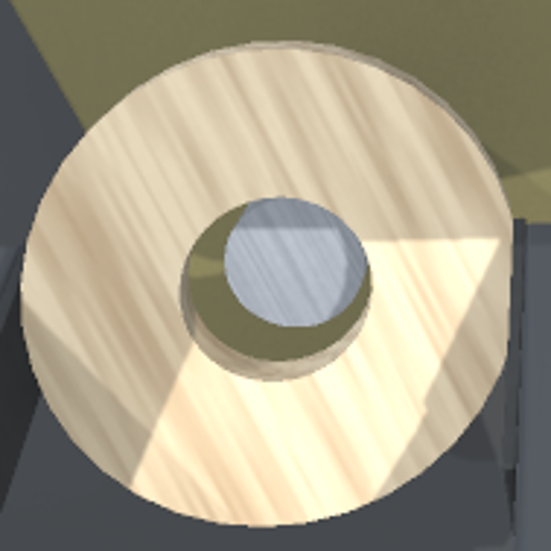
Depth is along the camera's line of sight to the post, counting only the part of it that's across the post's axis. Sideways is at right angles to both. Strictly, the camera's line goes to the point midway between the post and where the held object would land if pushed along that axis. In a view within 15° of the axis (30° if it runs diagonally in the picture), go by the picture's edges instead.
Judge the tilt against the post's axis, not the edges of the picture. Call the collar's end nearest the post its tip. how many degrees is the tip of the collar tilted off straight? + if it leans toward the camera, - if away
-10°
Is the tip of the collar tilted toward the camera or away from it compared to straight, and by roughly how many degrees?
Away from the camera, 10°
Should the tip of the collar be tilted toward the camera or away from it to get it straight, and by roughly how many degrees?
Toward the camera, 10°
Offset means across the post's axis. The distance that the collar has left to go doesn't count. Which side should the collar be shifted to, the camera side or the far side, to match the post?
The far side, 1.3 mm.
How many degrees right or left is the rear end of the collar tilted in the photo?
3° right.
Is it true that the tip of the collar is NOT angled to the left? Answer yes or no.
no
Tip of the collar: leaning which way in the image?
Left
